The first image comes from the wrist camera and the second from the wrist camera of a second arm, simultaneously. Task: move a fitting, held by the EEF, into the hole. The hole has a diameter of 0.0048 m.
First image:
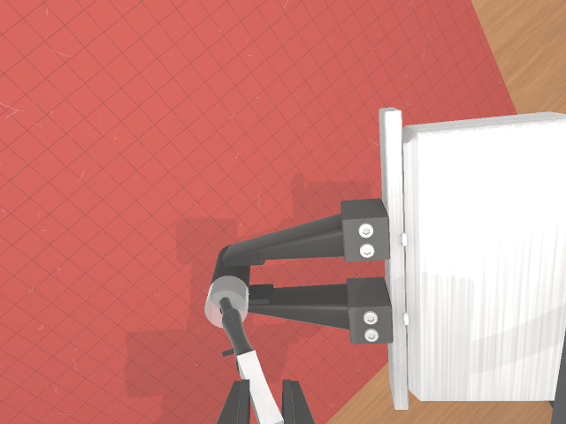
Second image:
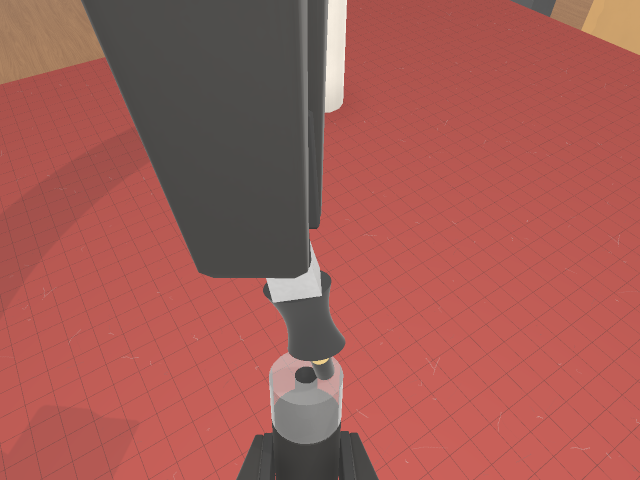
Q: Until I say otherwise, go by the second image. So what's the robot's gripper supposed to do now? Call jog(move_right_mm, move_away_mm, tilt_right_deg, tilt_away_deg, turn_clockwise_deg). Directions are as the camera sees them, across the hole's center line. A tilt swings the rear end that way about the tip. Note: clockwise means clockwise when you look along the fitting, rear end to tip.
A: jog(-4.0, 0.0, 10, 17, 0)
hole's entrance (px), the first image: (226, 309)
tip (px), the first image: (224, 301)
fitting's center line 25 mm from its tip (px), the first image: (242, 349)
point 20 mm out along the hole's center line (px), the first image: (220, 342)
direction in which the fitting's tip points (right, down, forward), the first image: [-0.35, -0.41, 0.84]
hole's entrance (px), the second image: (306, 374)
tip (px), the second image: (324, 371)
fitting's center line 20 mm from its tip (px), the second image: (308, 320)
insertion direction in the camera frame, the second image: [-0.01, 0.86, 0.51]
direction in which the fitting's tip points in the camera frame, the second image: [0.16, 0.67, 0.73]
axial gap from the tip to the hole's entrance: 1.1 mm
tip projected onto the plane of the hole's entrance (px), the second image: (324, 375)
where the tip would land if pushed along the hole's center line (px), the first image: (224, 300)

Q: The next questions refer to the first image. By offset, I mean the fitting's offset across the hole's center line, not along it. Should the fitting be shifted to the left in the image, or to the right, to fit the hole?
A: It should be shifted to the right.
